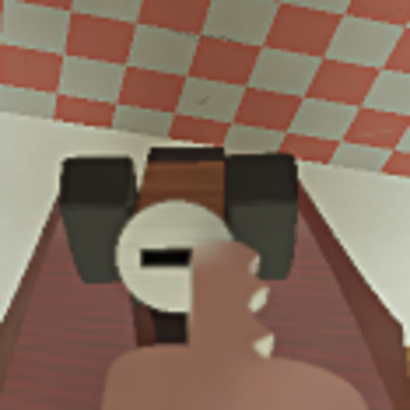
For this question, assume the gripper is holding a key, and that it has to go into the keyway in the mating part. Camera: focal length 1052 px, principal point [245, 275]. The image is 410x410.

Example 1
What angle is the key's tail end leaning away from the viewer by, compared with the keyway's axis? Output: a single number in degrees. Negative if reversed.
0.0

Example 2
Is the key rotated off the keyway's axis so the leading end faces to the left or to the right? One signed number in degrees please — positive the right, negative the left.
-1.1

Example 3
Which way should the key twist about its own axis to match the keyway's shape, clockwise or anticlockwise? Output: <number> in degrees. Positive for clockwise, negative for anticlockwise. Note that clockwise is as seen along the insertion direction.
-10.2

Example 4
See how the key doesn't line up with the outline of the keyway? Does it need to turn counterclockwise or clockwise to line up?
counterclockwise

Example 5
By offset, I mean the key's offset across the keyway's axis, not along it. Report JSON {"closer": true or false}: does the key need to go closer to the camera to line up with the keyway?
{"closer": false}

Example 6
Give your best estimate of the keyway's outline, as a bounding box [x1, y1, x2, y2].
[139, 246, 214, 268]

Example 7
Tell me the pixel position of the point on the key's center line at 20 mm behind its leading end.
[231, 320]

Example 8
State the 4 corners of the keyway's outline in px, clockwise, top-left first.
[139, 248], [213, 246], [214, 267], [140, 268]

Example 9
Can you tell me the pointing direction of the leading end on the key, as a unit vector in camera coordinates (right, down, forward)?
[-0.04, -0.39, 0.92]

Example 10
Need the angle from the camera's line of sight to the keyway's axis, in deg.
22.2

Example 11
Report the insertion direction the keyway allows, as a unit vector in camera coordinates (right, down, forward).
[-0.02, -0.39, 0.92]

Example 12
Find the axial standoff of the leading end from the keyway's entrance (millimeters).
1.9

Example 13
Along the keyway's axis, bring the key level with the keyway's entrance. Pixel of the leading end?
[227, 244]

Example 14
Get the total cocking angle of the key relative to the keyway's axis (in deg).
1.1
